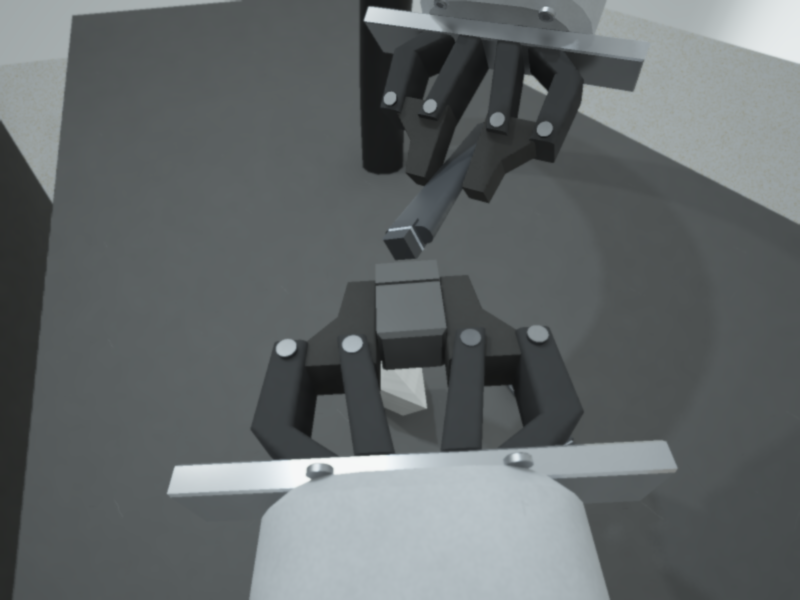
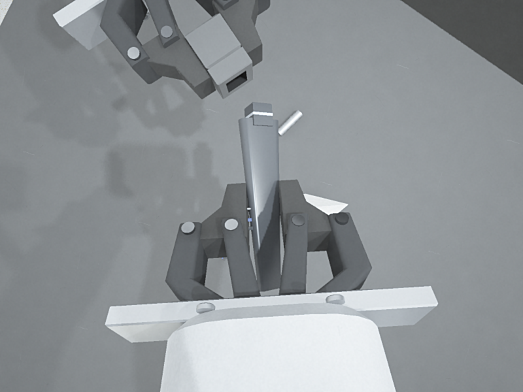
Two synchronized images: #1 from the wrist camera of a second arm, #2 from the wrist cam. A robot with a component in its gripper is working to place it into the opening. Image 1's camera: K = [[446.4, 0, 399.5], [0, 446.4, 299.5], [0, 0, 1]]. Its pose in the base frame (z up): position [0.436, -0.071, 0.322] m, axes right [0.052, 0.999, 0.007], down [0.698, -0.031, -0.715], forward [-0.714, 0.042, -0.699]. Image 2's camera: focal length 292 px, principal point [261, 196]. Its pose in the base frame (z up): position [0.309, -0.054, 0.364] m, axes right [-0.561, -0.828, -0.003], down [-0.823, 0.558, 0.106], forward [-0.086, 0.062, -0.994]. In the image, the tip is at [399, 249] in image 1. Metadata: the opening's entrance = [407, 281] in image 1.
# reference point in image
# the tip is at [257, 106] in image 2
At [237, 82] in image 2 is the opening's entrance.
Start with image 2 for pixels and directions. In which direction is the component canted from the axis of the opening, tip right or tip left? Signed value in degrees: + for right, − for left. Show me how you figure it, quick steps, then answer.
Tip at [257, 106]
50 mm back along its center line: [265, 226]
If it were straight, that would be at [325, 206]
The difference has a component of 60.0 px left
At about 2.42 px/mm, that's 60.0 / 2.42 = 24.8 mm
Its tail end leans asin(24.8 / 50) = 30° that way, so its tip points right
Final answer: 30
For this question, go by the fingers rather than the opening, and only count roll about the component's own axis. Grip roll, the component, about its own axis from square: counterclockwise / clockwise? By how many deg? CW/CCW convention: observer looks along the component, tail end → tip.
Clockwise, 27°
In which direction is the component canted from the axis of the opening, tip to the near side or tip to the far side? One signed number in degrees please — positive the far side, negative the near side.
6
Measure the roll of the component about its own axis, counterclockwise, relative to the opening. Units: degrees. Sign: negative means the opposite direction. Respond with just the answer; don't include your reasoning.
-27
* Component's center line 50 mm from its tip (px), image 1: [462, 160]
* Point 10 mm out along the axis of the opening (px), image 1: [404, 256]
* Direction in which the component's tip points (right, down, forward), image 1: [-0.46, 0.70, -0.55]
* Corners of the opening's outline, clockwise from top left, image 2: [225, 83], [246, 70], [247, 80], [228, 92]
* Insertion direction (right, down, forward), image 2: [-0.56, -0.83, 0.01]
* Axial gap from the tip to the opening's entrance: 13.1 mm
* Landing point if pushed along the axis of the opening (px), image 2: [240, 80]
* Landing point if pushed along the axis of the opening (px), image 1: [401, 281]
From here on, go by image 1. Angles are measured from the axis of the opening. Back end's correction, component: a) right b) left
b
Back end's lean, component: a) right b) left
a
